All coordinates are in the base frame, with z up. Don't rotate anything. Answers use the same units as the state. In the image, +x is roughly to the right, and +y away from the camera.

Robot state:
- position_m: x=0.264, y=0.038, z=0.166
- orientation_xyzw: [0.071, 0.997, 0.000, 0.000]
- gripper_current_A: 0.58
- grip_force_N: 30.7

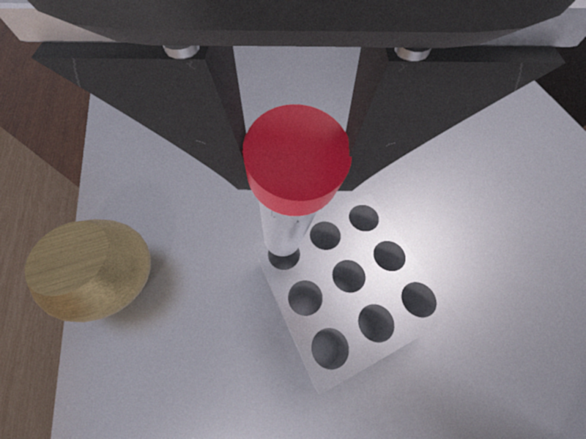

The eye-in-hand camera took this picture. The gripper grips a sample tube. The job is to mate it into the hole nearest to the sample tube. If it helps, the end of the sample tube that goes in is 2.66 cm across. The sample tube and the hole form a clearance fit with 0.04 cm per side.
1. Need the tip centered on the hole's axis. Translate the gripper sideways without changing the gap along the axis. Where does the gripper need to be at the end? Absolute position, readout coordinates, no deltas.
x=0.264, y=0.038, z=0.166

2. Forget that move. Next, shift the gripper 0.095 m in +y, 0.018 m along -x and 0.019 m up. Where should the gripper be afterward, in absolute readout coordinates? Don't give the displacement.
x=0.246, y=0.133, z=0.185
